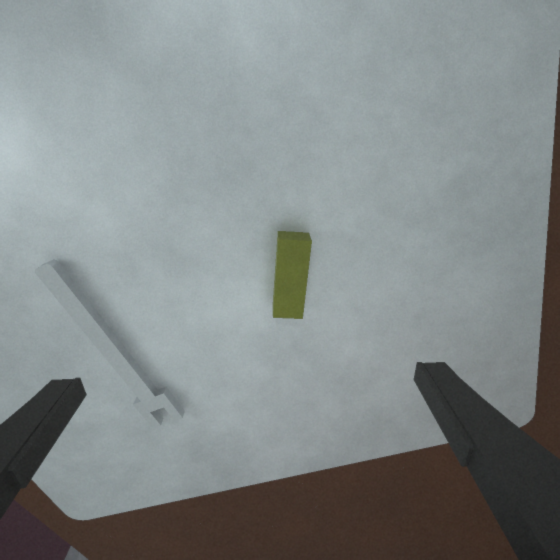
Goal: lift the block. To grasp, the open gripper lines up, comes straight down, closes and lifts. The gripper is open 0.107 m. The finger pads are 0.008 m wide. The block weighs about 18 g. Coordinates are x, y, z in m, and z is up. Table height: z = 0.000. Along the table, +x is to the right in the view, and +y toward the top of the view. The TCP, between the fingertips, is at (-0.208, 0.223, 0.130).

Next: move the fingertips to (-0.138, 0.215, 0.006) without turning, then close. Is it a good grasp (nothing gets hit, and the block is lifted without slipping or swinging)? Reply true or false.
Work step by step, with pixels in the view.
Open fingertips: (284, 261) and (442, 254)
Their height above the table: 0.006 m
Way in: a finger hits the block at (284, 272).
Answer: false

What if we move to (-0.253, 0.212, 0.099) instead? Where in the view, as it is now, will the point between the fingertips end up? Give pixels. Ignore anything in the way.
(145, 350)

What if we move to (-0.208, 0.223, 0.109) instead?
(253, 340)
